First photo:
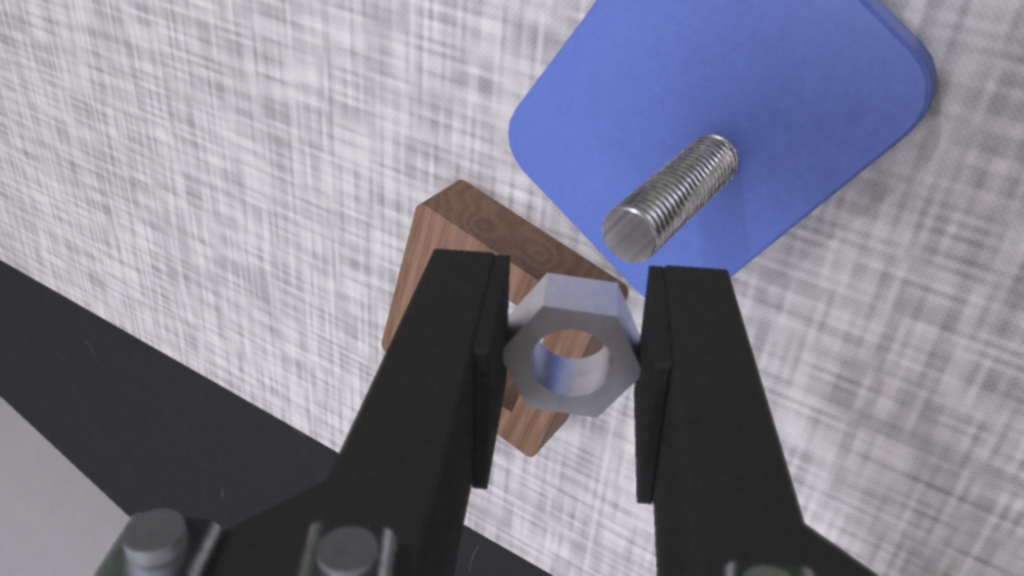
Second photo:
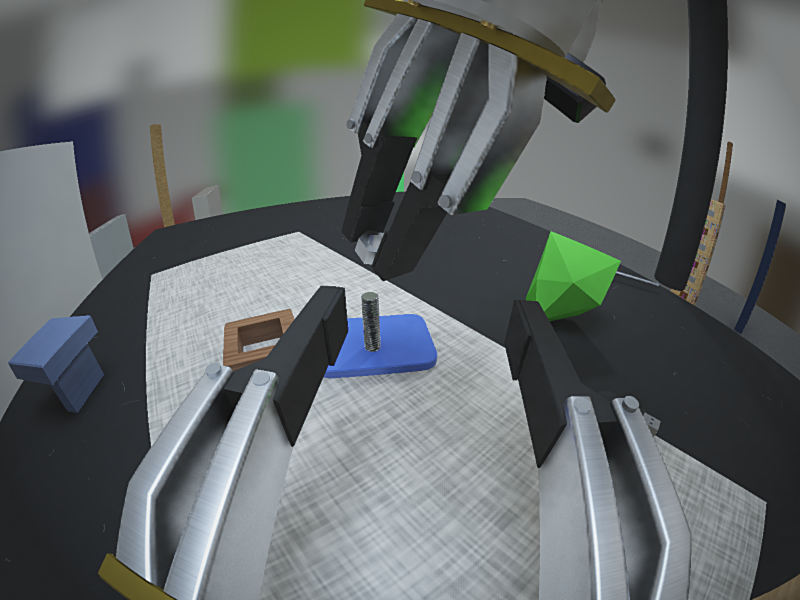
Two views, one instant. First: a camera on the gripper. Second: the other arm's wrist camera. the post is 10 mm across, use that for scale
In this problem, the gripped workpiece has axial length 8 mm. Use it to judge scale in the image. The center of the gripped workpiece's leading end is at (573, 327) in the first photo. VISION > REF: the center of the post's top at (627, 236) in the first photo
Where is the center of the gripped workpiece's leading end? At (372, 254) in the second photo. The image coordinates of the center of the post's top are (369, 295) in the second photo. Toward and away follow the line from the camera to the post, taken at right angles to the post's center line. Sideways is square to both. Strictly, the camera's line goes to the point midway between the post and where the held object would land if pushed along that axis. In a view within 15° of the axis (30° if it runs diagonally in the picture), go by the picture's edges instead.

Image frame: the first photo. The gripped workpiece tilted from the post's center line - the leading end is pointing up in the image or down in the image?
up
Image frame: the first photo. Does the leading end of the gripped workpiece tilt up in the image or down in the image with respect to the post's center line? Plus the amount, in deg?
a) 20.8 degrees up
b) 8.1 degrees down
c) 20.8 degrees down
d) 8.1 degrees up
a
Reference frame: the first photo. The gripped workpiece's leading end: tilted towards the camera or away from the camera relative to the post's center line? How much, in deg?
17.6 degrees away
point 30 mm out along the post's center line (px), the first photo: (527, 326)
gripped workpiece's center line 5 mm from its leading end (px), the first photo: (572, 348)
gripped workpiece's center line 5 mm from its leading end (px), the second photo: (375, 247)
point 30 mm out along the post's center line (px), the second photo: (367, 243)
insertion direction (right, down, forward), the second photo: [-0.01, 0.87, 0.49]
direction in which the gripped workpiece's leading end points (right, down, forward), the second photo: [-0.34, 0.62, 0.71]
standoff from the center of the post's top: 25.7 mm
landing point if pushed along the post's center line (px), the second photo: (374, 299)
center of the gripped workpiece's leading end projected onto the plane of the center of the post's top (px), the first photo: (655, 248)
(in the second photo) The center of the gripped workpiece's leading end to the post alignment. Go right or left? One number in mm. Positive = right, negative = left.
-2.3
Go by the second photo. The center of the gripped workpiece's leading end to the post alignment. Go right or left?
left
